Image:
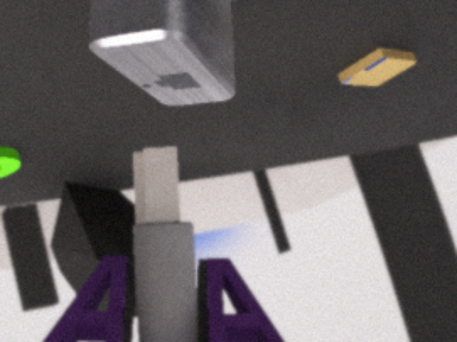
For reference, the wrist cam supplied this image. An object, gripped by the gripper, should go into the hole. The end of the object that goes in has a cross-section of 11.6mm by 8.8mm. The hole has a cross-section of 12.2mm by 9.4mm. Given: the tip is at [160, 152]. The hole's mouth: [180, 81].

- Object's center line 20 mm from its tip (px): [164, 249]
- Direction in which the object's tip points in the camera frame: [-0.04, -0.97, 0.25]
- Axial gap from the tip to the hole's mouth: 19.7 mm
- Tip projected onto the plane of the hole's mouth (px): [159, 62]
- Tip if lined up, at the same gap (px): [182, 163]

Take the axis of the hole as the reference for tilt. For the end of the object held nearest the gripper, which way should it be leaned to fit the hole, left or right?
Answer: left

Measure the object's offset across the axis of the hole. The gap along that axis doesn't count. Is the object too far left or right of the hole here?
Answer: left

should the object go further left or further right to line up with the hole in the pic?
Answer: further right

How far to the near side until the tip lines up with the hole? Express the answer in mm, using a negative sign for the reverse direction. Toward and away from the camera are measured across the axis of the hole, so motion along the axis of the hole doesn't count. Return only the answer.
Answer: -14.3

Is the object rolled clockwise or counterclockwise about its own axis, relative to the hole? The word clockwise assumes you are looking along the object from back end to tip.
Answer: Clockwise

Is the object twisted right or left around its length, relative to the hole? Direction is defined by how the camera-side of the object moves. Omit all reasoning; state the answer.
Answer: Right
